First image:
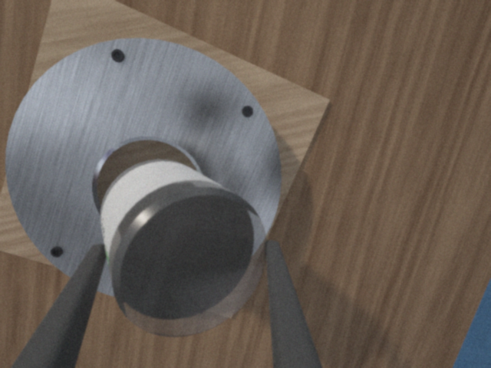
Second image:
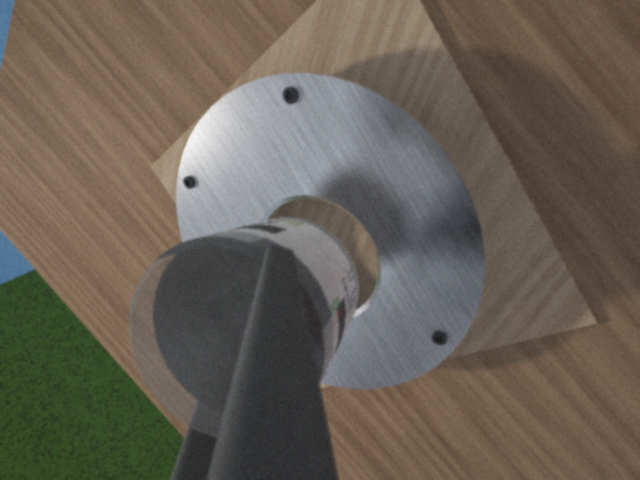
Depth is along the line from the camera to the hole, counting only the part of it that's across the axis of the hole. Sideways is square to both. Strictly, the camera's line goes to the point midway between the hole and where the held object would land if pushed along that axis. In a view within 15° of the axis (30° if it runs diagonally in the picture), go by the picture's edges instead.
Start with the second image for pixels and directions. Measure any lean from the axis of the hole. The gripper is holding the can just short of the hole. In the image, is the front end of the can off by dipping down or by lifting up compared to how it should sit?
down
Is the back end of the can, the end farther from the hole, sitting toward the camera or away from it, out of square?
Toward the camera
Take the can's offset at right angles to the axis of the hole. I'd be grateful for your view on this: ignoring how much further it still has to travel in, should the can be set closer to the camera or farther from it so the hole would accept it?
farther
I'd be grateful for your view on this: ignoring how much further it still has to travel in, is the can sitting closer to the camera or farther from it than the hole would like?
closer
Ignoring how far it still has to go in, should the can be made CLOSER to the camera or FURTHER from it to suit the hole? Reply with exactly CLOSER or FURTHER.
FURTHER
